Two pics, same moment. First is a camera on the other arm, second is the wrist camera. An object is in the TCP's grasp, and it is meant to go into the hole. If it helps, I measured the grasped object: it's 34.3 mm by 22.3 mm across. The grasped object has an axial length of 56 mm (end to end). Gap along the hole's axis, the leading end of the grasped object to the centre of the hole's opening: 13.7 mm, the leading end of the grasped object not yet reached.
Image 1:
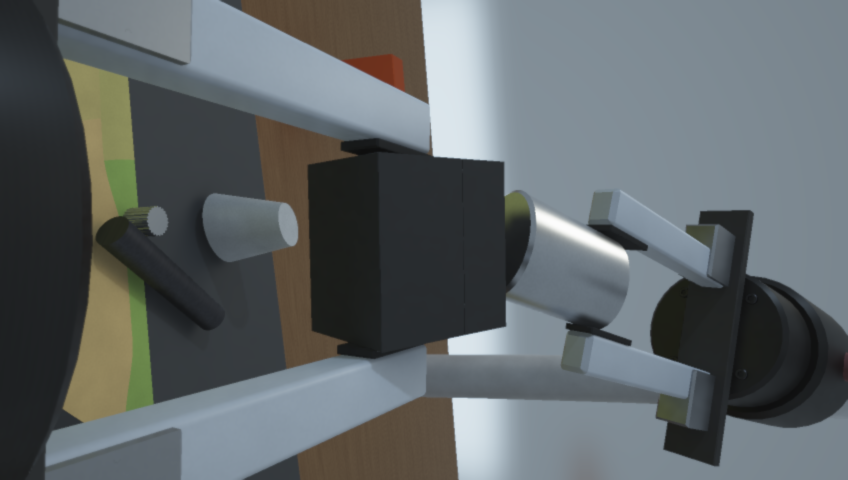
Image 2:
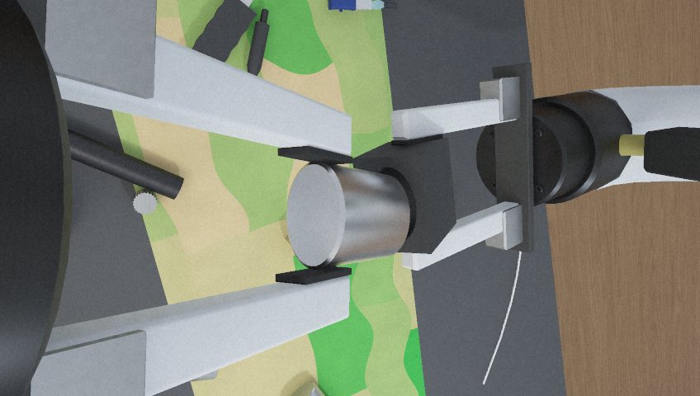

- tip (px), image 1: (503, 241)
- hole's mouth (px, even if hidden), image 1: (463, 243)
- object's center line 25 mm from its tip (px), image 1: (552, 262)
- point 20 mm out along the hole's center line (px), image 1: (508, 240)
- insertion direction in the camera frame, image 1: [-0.77, 0.04, -0.64]
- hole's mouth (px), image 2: (391, 205)
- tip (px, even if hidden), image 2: (386, 215)
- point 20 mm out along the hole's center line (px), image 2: (372, 220)
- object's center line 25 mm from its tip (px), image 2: (358, 215)
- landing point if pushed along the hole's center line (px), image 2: (398, 205)
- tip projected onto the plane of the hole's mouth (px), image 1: (471, 243)
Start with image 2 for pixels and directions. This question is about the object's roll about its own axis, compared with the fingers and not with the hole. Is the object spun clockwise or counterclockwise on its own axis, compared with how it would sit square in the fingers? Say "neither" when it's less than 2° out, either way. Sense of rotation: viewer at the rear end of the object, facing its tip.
neither
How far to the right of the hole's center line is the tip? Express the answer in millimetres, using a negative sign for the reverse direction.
3
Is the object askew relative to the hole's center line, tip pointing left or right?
right
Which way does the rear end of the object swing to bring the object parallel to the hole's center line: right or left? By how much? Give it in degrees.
2° right
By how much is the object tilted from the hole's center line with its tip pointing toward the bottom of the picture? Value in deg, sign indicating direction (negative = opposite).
19
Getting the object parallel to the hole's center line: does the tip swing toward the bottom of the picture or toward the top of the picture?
up
